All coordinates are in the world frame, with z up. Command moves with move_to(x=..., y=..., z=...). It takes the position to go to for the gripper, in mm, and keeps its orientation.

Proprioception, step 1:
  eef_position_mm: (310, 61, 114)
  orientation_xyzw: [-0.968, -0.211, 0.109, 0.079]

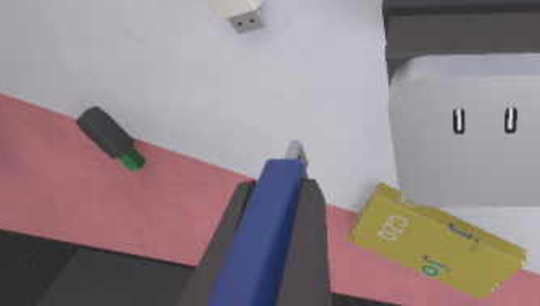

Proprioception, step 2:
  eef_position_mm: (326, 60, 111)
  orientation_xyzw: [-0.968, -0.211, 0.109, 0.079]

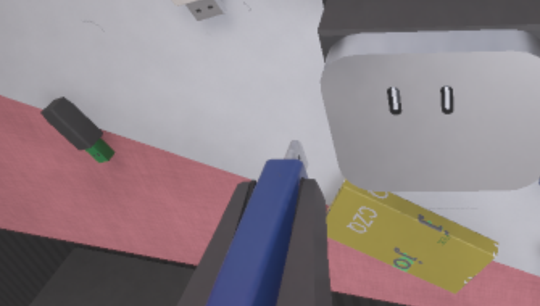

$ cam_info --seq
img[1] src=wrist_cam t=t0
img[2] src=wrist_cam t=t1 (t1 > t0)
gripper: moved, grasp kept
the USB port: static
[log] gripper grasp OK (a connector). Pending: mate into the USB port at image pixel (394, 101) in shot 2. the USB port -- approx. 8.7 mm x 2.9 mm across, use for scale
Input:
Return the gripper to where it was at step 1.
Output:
move_to(x=310, y=61, z=114)
